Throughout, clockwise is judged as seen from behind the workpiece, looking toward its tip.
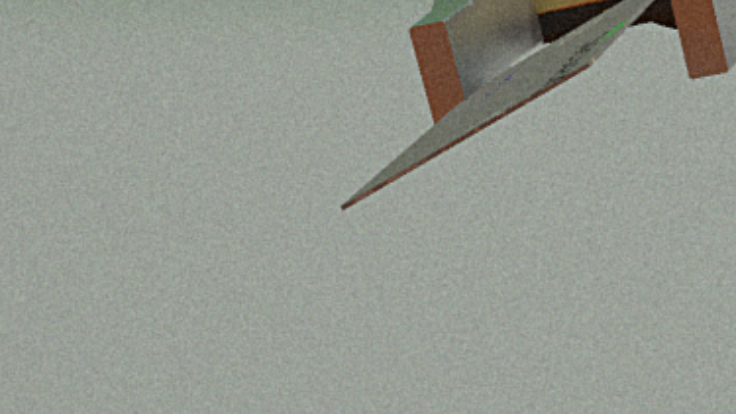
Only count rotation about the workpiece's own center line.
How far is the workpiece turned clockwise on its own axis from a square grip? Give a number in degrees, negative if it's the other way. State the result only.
18
